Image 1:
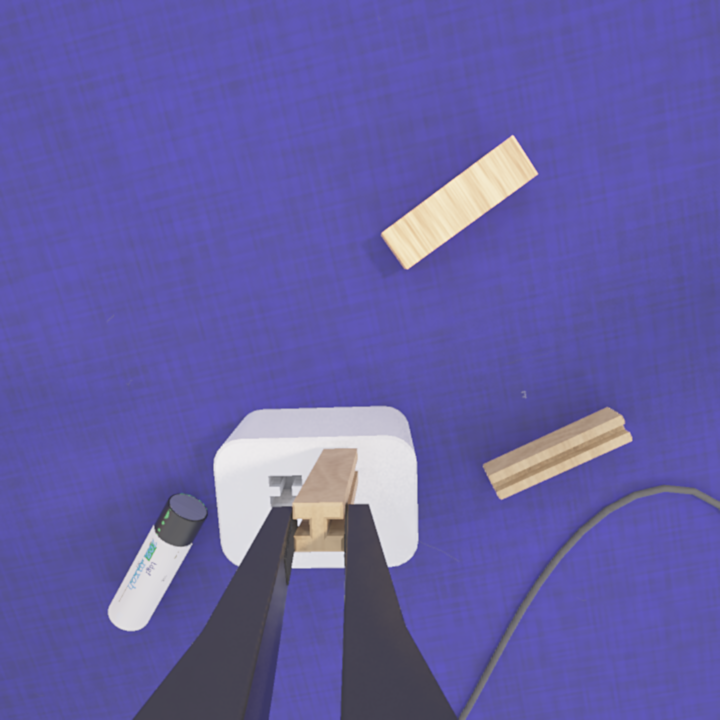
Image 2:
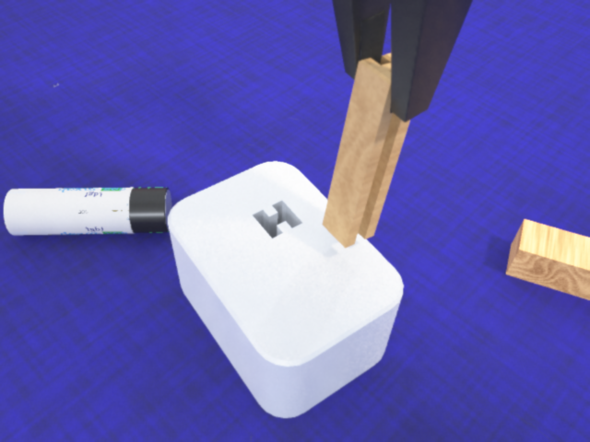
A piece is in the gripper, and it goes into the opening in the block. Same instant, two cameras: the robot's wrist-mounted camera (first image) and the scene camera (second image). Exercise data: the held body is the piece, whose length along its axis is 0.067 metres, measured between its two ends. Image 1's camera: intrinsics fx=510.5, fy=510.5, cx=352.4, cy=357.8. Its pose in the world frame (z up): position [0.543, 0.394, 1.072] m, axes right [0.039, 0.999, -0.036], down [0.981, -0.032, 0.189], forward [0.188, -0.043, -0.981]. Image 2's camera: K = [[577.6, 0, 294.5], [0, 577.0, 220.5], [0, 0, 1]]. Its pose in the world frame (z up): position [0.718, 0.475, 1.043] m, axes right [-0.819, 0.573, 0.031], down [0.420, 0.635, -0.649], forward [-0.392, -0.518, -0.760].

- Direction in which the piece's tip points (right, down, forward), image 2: [-0.13, 0.72, 0.68]
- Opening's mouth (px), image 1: [286, 491]
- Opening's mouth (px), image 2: [277, 218]
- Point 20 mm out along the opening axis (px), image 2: [277, 182]
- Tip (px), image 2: [347, 231]
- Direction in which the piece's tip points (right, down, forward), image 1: [0.07, -0.05, 1.00]
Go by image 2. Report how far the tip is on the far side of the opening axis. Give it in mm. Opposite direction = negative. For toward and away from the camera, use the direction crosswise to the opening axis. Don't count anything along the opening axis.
-9.5
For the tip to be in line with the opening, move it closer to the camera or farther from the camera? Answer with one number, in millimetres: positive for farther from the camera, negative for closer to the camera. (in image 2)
+9.5
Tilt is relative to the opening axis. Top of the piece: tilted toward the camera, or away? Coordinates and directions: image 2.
Away
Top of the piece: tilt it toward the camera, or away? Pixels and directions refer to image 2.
Toward
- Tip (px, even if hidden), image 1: [341, 464]
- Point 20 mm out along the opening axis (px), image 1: [277, 514]
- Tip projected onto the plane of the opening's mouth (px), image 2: [345, 243]
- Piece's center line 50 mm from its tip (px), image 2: [379, 115]
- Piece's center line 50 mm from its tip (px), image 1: [325, 507]
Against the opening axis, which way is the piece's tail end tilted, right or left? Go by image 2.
Right
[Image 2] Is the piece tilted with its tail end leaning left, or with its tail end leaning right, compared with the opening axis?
Right
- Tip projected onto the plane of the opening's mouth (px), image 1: [342, 457]
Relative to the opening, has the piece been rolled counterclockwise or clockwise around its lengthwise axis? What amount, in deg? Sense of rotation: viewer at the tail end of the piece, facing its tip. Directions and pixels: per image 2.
0°
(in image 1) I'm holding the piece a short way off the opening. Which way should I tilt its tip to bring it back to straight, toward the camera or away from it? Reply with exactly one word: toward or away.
toward
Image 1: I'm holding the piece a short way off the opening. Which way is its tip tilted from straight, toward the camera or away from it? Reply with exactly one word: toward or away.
away
